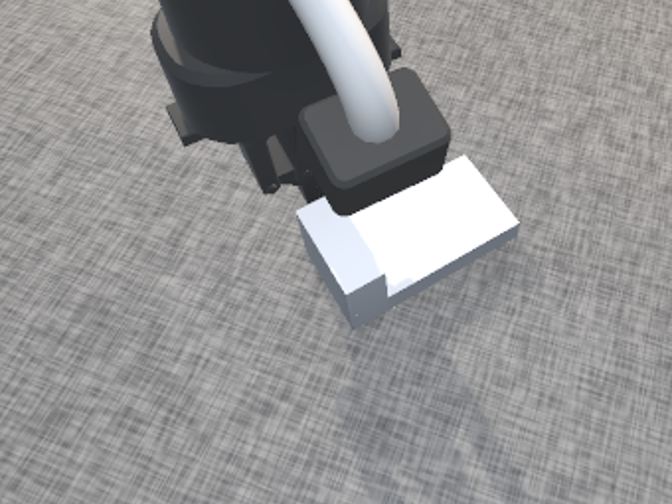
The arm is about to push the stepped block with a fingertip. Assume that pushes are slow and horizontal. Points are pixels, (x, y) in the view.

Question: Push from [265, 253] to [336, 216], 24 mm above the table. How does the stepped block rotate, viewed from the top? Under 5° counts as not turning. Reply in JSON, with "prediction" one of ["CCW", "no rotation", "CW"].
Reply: {"prediction": "CW"}
